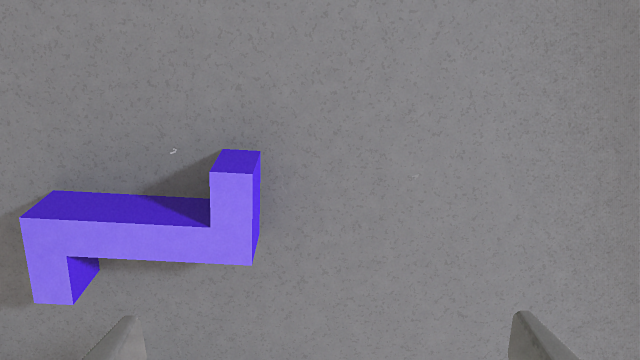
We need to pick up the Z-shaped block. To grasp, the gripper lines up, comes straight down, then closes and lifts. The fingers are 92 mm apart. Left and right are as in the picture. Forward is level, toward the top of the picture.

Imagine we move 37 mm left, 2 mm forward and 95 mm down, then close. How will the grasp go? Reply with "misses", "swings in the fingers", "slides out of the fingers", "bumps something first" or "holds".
holds
